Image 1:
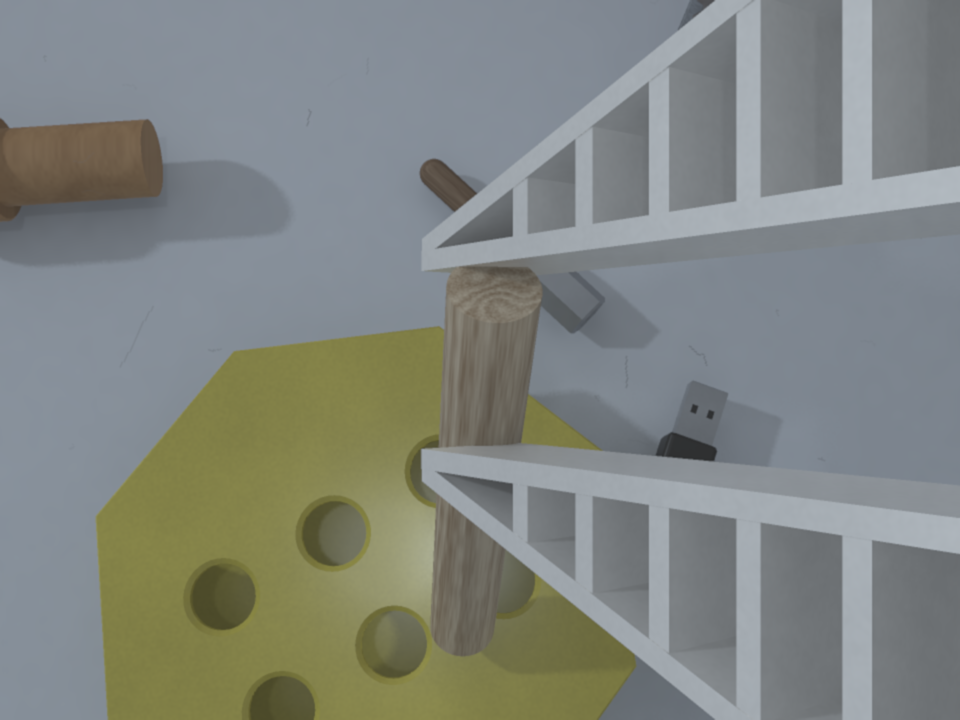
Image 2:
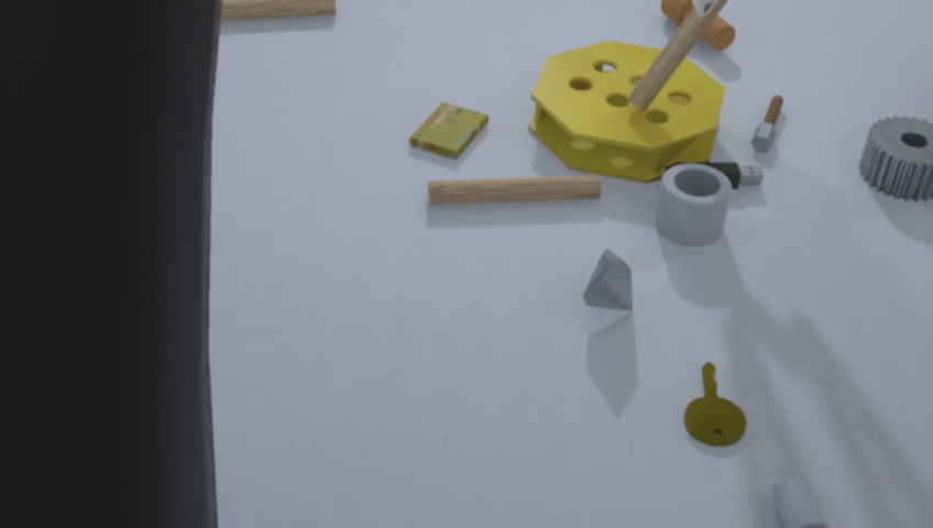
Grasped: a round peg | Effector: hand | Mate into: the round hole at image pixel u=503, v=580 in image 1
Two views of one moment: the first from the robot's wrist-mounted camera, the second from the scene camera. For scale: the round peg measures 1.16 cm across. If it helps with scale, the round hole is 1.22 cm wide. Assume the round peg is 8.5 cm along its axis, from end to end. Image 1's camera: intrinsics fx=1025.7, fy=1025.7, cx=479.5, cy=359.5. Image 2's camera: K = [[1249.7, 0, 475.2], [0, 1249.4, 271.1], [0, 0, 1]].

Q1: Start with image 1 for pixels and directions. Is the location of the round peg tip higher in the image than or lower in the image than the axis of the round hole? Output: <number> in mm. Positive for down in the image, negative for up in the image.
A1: 8.1
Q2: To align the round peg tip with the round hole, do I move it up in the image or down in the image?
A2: up
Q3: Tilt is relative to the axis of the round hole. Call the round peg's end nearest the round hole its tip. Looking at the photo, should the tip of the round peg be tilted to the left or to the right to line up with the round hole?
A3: To the right.
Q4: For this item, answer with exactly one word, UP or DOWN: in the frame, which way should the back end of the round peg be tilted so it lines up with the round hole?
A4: DOWN
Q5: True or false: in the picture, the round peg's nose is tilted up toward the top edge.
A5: False
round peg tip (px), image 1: (462, 626)
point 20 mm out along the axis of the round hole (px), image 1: (508, 583)
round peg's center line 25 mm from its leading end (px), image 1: (469, 553)
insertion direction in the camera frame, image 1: [-0.02, 0.19, 0.98]
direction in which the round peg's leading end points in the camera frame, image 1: [-0.06, 0.67, 0.74]
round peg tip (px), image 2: (636, 103)
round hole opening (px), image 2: (656, 116)
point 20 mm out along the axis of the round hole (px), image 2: (661, 82)
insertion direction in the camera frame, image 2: [-0.04, 0.76, 0.65]
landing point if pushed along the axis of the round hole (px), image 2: (635, 111)
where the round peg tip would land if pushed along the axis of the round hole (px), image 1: (462, 624)
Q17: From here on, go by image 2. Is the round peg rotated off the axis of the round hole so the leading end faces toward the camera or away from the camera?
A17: toward
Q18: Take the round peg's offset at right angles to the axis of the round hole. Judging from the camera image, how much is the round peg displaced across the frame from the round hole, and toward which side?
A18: 11.0 mm toward the left
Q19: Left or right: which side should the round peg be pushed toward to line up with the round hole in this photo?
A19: right
